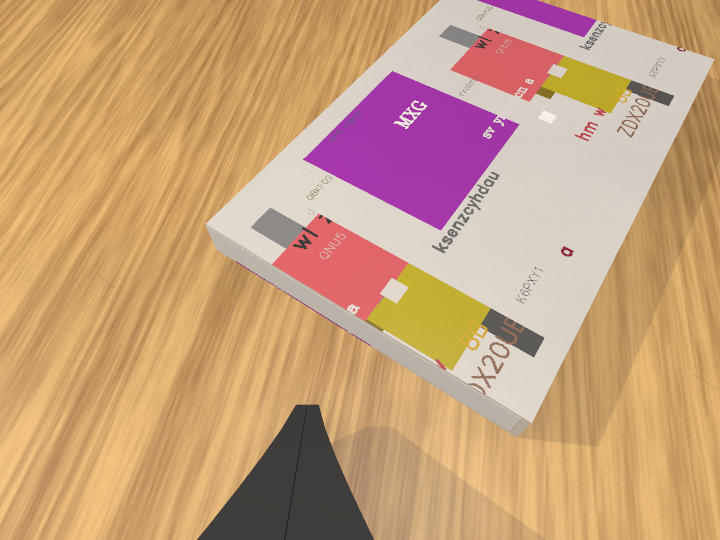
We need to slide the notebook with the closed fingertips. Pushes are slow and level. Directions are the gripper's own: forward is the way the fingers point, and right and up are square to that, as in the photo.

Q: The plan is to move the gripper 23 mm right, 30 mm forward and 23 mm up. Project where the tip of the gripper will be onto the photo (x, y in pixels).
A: [404, 273]

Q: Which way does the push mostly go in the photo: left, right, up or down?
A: up

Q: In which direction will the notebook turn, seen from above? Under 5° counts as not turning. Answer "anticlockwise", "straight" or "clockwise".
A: straight

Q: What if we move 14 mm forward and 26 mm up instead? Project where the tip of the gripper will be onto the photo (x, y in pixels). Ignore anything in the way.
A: [308, 284]
